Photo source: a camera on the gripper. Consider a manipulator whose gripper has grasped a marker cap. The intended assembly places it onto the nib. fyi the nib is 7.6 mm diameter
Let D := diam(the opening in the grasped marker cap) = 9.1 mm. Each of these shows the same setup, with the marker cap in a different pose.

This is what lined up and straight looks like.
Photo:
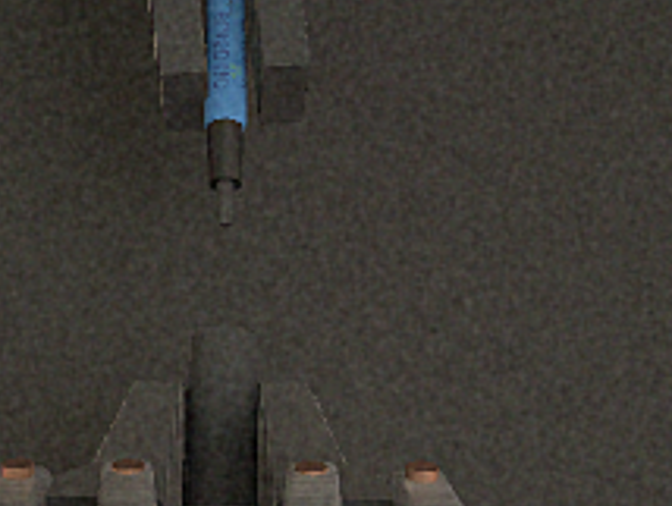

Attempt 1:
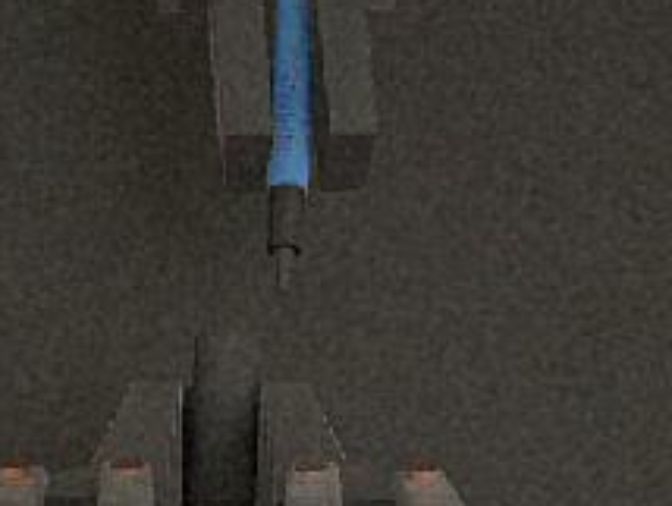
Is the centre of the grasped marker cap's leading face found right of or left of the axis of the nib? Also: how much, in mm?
10.1 mm left
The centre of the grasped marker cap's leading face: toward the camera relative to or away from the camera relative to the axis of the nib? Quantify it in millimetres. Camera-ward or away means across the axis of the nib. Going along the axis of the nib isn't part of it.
0.5 mm toward
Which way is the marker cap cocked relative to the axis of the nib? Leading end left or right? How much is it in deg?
0.9° left

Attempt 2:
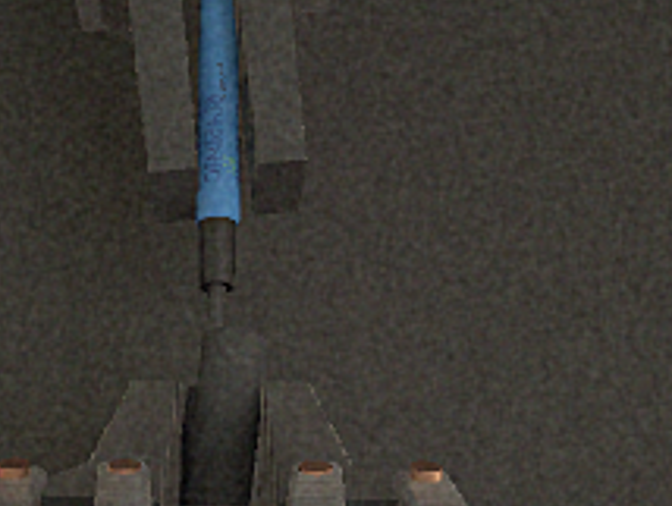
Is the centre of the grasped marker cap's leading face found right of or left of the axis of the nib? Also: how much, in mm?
3.8 mm right
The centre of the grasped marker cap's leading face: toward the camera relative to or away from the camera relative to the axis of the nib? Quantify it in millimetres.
1.0 mm away
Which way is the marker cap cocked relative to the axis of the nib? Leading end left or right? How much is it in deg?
6.7° right

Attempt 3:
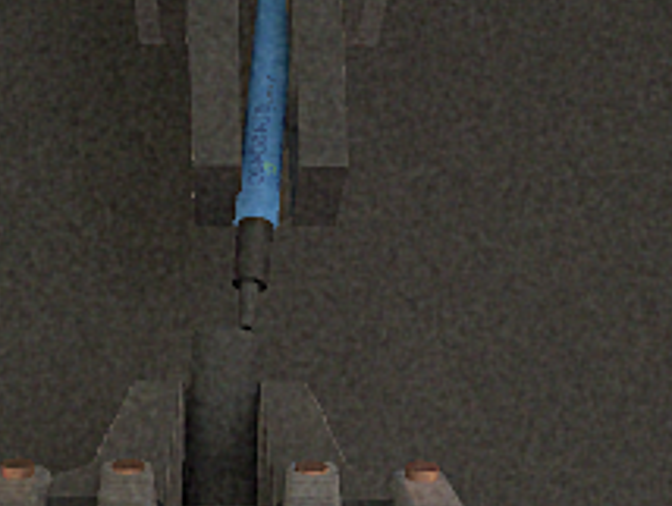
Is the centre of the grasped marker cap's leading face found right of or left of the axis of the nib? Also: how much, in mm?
4.0 mm left
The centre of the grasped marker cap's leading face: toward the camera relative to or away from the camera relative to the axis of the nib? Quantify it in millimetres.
0.2 mm away
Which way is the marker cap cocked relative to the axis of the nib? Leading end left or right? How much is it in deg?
5.2° left

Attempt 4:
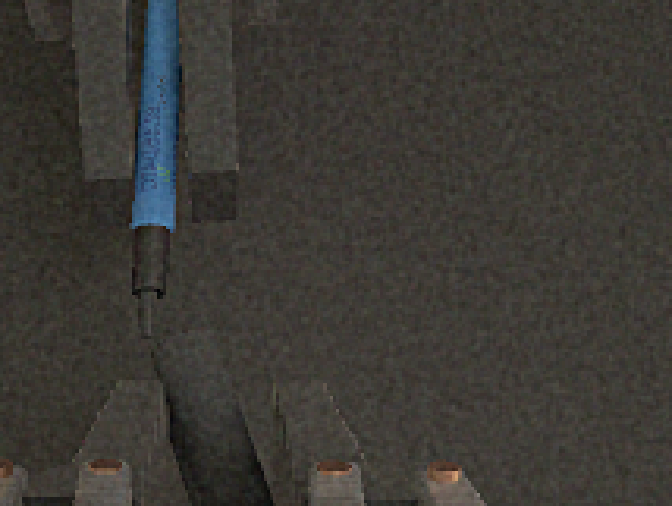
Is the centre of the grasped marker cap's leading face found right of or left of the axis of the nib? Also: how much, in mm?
6.9 mm right
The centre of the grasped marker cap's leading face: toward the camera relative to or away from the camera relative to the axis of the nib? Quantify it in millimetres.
4.8 mm toward
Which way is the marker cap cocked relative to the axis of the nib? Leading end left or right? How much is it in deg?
20.7° left

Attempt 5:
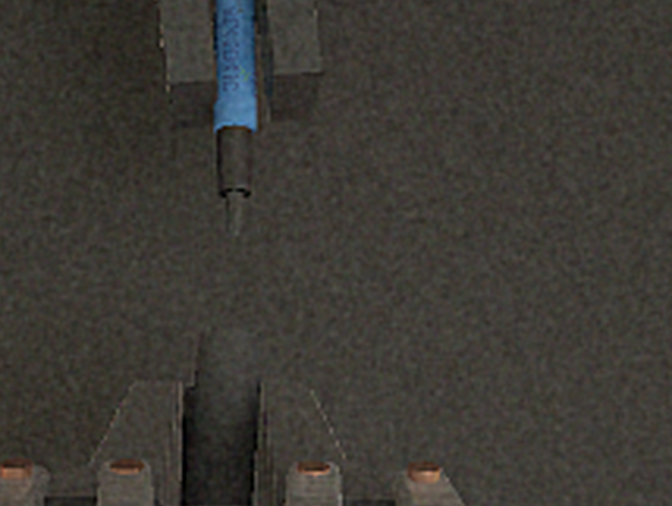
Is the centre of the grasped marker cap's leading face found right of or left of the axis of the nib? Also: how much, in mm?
0.5 mm left
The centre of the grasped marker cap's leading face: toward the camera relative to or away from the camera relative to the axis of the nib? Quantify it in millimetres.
1.3 mm toward
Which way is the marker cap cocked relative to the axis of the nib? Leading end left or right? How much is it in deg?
4.2° right

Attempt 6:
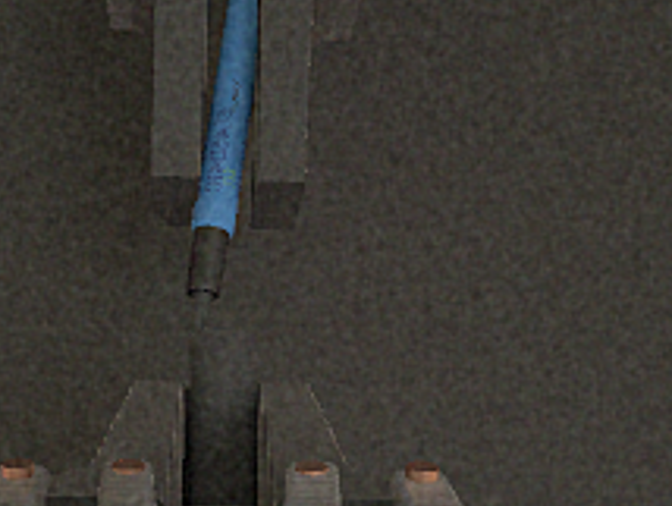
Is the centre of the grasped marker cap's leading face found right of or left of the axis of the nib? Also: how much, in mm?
5.4 mm right
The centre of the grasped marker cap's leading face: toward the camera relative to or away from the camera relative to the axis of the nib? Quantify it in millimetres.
5.6 mm toward
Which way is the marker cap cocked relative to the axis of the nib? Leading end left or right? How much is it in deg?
7.5° left

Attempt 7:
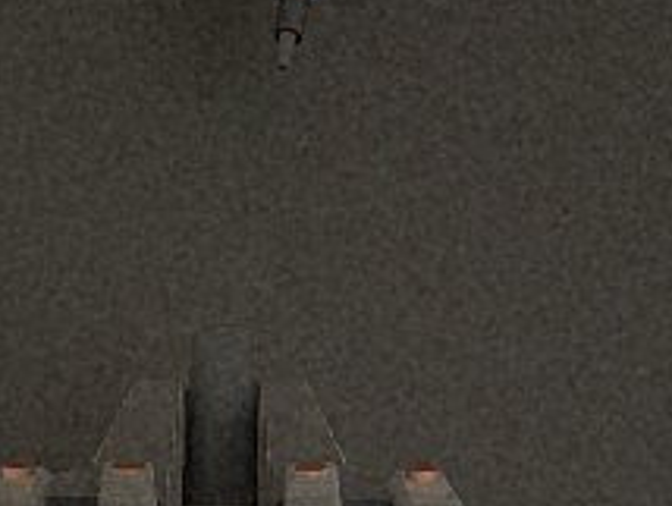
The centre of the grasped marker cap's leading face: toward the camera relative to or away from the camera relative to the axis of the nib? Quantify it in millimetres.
3.4 mm toward
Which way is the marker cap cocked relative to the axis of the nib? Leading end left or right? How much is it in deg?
10.5° left
